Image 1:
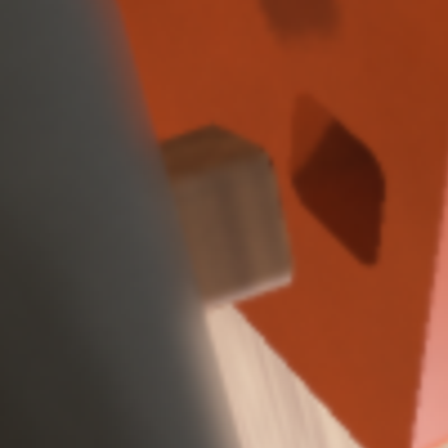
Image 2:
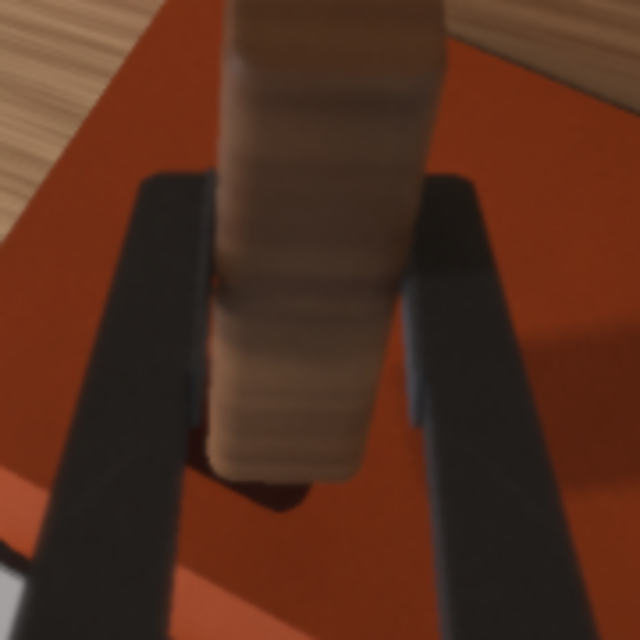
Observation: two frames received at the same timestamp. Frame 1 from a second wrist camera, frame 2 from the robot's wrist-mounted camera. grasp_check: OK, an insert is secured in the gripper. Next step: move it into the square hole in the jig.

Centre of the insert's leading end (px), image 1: [254, 200]
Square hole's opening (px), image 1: [335, 179]
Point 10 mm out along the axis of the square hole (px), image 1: [244, 220]
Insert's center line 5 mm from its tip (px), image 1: [204, 218]
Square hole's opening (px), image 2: [260, 417]
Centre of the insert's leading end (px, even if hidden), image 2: [286, 409]
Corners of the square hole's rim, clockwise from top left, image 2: [230, 318], [361, 383], [294, 523], [157, 451]
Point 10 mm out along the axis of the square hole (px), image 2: [259, 379]
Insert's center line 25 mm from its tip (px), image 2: [303, 263]
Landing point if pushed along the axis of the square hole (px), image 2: [286, 445]
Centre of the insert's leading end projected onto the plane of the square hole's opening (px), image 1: [345, 160]
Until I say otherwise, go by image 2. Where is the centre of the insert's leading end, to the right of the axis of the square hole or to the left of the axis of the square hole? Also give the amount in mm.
Right, 2.3 mm
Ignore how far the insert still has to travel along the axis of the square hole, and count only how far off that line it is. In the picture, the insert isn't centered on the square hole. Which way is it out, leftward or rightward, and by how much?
Rightward, 2.3 mm
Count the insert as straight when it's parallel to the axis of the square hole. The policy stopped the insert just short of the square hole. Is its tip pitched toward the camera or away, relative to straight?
Its tip is pitched toward the camera.
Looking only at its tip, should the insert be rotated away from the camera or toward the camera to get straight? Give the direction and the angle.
Away from the camera, 6°
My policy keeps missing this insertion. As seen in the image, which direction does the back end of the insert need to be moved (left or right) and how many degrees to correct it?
Left, 3 degrees
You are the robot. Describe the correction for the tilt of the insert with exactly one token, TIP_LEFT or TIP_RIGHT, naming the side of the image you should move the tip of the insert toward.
TIP_RIGHT
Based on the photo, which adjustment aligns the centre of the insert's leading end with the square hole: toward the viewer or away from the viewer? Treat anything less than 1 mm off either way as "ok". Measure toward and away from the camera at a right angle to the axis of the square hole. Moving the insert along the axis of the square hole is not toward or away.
Away
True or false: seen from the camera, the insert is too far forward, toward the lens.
True
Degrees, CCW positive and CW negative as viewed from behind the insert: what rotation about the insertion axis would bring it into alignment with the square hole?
-26°
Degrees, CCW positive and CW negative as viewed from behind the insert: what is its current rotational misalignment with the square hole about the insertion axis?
26°
